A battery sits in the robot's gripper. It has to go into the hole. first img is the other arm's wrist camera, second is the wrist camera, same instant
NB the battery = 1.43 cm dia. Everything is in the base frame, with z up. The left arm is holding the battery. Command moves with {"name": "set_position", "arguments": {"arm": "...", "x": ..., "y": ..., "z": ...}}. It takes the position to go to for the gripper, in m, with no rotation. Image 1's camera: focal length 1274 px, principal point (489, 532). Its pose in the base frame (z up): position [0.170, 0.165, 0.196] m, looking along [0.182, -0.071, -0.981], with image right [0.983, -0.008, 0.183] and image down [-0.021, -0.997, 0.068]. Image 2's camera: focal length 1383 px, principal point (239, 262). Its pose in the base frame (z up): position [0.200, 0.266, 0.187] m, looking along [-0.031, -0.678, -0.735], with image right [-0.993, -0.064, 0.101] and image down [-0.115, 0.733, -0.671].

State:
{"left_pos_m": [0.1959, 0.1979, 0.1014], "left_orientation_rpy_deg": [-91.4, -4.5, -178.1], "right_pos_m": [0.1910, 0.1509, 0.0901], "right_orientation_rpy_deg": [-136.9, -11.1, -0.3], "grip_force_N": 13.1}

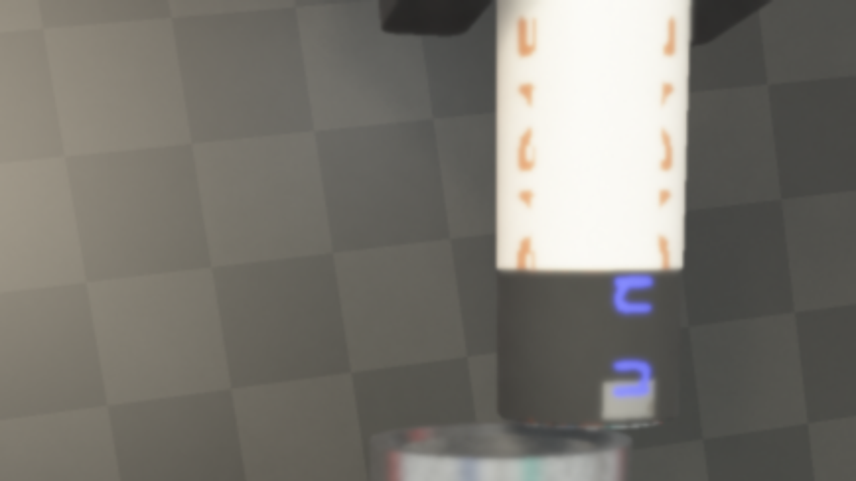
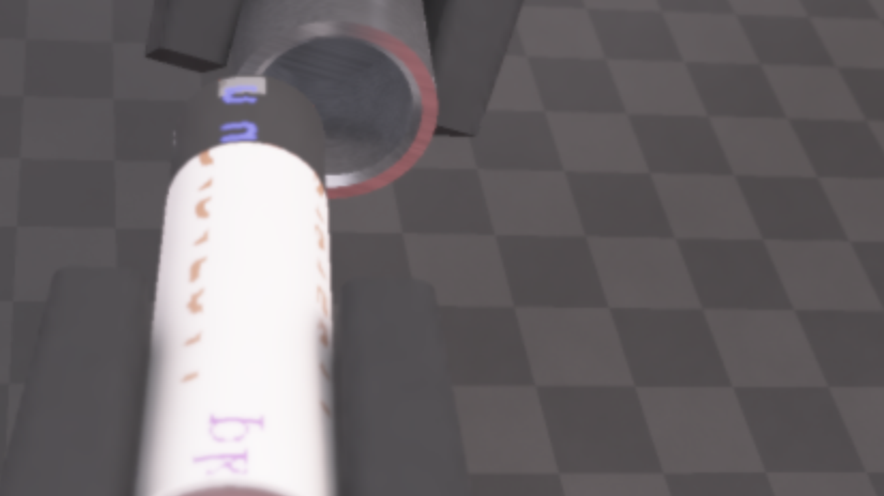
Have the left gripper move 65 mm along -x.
{"name": "set_position", "arguments": {"arm": "left", "x": 0.1309, "y": 0.1979, "z": 0.1014}}
